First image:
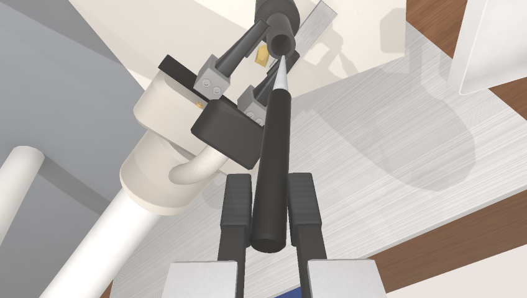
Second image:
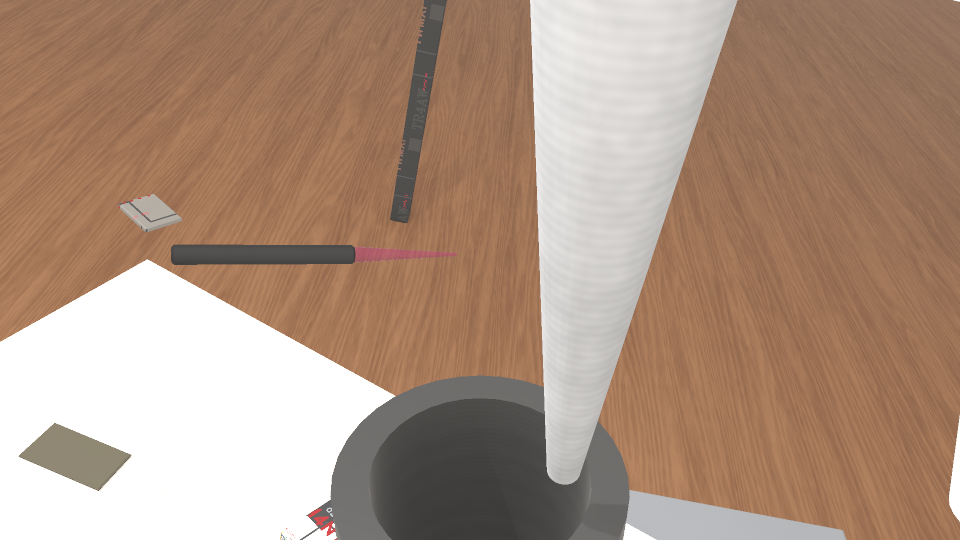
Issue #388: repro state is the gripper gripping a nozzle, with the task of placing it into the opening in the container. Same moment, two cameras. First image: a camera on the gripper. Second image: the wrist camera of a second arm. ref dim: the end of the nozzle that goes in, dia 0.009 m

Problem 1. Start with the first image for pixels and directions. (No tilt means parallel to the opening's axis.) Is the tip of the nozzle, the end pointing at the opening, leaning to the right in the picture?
Yes
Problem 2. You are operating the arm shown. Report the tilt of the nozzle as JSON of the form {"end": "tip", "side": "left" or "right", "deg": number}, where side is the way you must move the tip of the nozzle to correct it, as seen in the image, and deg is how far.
{"end": "tip", "side": "left", "deg": 7}
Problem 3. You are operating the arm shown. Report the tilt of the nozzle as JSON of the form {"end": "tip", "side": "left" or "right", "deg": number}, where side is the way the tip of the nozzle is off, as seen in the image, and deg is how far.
{"end": "tip", "side": "right", "deg": 7}
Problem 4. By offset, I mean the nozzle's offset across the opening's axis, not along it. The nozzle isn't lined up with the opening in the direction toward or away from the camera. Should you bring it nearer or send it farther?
Nearer
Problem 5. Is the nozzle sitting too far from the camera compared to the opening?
Yes
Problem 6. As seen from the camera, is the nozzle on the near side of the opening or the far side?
far
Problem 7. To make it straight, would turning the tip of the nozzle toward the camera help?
No
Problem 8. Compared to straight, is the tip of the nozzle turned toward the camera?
Yes
